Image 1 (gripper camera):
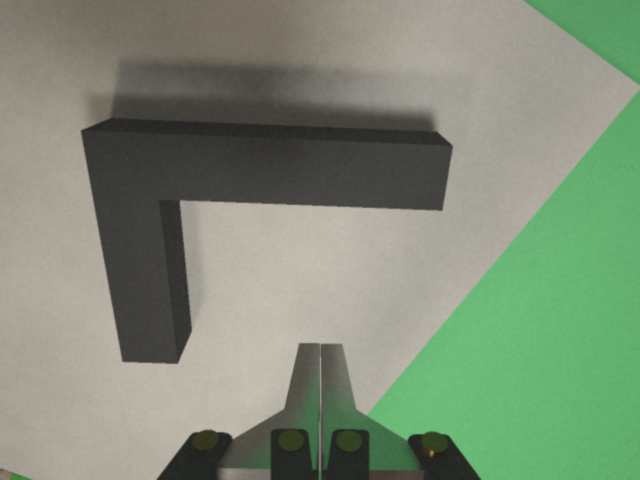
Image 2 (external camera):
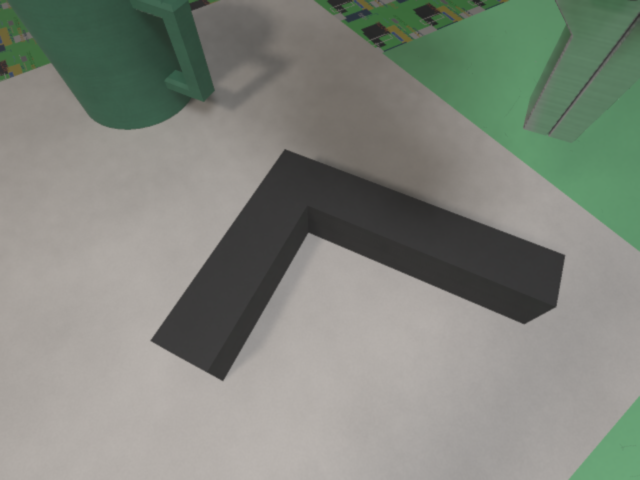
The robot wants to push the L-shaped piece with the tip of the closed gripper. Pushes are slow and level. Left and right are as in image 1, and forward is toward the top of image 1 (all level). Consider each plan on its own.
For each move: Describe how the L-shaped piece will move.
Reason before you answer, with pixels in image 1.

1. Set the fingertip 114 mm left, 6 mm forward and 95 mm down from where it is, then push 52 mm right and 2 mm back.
Center of mass: [222, 207]
Path: [58, 204] to [179, 209]
Looking along the push, its line passes 1 mm left of the center of mass.
That leaves almost no lever to turn it.
Answer: It slides along with almost no turn.

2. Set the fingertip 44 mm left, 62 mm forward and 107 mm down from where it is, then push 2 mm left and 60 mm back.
Center of mass: [222, 207]
Path: [213, 65] to [220, 204]
Looking along the push, its line passes 2 mm right of the center of mass.
That leaves almost no lever to turn it.
Answer: It slides along with almost no turn.

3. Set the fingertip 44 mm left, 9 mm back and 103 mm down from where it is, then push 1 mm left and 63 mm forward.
Center of mass: [222, 207]
Path: [225, 230] to [210, 86]
The line of the push goes through the center of mass.
That leaves almost no lever to turn it.
Answer: It slides along with almost no turn.

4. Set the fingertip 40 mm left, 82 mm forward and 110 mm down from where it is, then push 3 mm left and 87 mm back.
Center of mass: [222, 207]
Path: [219, 8] to [229, 215]
Looking along the push, its line passes 1 mm left of the center of mass.
That leaves almost no lever to turn it.
Answer: It slides along with almost no turn.

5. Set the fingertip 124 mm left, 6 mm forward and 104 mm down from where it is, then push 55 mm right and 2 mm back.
Center of mass: [222, 207]
Path: [48, 197] to [169, 202]
Looking along the push, its line passes 1 mm left of the center of mass.
That leaves almost no lever to turn it.
Answer: It slides along with almost no turn.

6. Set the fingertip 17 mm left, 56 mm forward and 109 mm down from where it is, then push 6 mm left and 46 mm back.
Center of mass: [222, 207]
Path: [280, 80] to [270, 186]
Looking along the push, its line passes 20 mm left of the center of mass.
Pushing on the left turns it clockwise.
Answer: It slides, and turns clockwise by about 10° (seen from above).
